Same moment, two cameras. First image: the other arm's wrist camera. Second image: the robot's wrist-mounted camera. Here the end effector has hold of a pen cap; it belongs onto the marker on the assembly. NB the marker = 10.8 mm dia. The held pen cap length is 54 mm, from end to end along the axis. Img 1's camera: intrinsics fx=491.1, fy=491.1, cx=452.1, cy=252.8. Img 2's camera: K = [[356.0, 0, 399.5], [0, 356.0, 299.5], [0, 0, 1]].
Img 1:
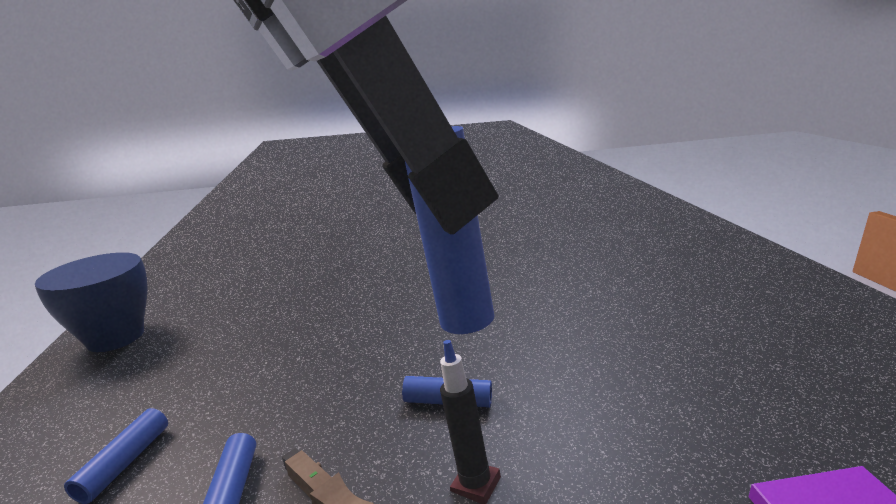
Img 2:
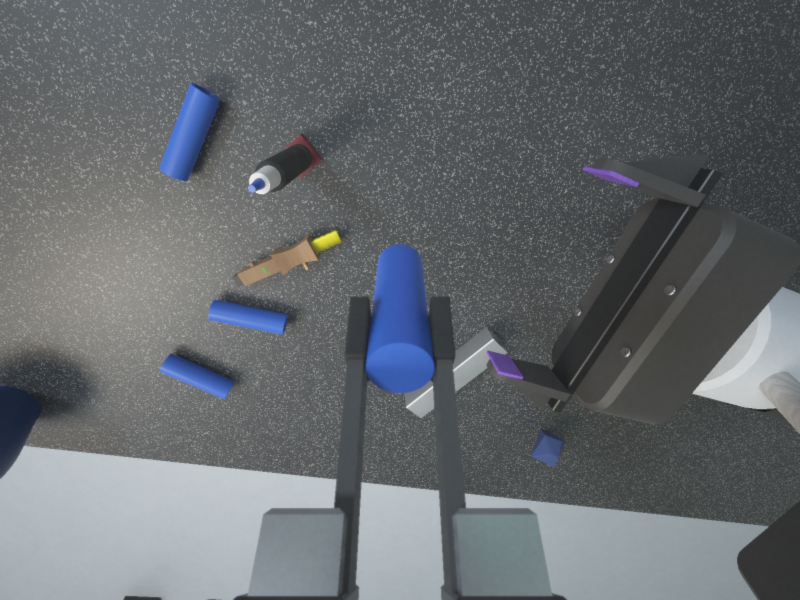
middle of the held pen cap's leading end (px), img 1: x=467, y=319
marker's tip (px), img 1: x=447, y=341
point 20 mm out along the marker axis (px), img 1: x=438, y=301
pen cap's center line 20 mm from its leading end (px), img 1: x=455, y=256
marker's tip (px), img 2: x=251, y=188
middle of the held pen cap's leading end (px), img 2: x=399, y=264
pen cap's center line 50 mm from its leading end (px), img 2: x=399, y=358
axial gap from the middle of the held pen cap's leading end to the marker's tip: 4.40 cm
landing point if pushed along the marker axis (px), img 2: x=403, y=222
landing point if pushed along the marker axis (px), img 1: x=490, y=442
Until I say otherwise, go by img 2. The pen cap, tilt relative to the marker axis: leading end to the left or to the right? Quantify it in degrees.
left, 2 degrees
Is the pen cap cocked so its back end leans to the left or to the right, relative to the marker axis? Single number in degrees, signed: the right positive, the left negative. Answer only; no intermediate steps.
+2
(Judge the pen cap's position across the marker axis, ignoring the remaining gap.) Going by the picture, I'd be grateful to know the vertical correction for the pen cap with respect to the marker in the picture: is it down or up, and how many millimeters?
Up, 14.9 mm
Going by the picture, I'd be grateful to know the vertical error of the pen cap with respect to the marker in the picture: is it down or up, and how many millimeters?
Down, 14.9 mm
